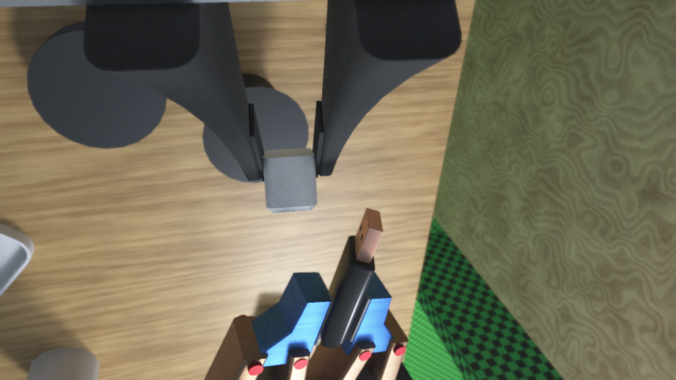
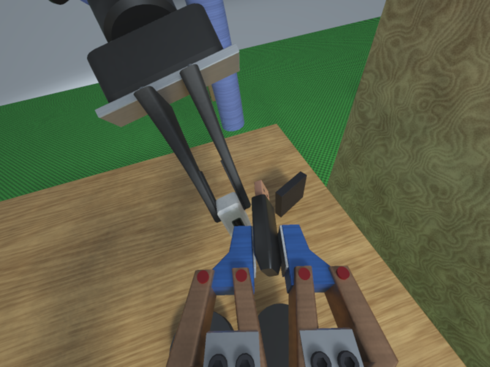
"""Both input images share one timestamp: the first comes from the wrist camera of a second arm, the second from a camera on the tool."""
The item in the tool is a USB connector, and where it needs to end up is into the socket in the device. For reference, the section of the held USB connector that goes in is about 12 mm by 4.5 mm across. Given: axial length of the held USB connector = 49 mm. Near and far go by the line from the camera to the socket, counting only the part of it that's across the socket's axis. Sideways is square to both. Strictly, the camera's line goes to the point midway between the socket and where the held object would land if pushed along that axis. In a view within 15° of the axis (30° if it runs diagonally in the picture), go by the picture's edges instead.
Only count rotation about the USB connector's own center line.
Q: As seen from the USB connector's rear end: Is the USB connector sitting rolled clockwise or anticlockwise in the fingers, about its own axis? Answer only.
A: anticlockwise
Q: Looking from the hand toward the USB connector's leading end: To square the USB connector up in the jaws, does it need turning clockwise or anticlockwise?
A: clockwise
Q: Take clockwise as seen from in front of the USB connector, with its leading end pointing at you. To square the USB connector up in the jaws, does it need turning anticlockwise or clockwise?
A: anticlockwise
